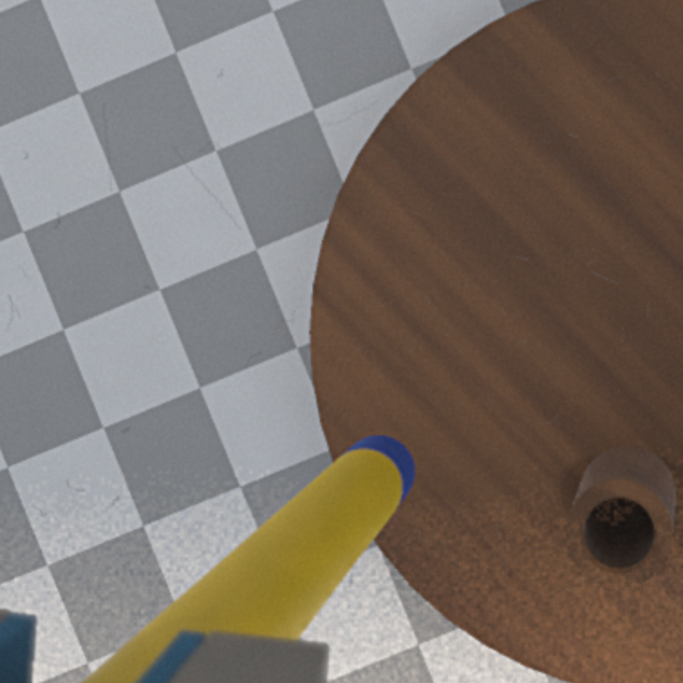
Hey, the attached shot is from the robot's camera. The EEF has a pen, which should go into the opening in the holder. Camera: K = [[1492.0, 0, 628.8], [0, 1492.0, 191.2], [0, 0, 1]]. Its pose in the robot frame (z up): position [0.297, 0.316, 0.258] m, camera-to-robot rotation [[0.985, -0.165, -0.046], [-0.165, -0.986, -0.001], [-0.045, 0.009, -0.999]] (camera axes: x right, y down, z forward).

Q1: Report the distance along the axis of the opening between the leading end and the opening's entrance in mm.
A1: Unclear from nearly end-on: probably 1 to 25 mm. A look from the side would help.
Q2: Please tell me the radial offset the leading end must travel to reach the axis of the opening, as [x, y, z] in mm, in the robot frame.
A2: [29.2, -18.3, 0.0]
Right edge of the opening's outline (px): (654,534)
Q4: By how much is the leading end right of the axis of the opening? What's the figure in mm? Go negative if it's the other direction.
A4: -31.8
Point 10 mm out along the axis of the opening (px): (615,550)
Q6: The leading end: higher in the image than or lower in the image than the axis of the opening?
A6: Higher
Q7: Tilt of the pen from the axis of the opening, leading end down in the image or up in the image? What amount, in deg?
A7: Down, 1.5 degrees
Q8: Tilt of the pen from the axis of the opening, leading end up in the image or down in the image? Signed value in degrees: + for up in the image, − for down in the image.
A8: -1.5
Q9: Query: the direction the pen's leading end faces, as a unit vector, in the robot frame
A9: [-0.06, -0.02, -1.00]
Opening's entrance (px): (619,534)
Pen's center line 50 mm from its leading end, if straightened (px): (277,564)
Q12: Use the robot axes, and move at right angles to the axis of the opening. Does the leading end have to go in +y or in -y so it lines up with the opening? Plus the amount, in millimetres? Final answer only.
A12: -y, 18.3 mm
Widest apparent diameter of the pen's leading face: 58 px
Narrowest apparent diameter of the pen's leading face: 57 px
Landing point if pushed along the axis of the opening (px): (408,444)
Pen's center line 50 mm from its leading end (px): (303,552)
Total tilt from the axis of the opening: 3.4 degrees
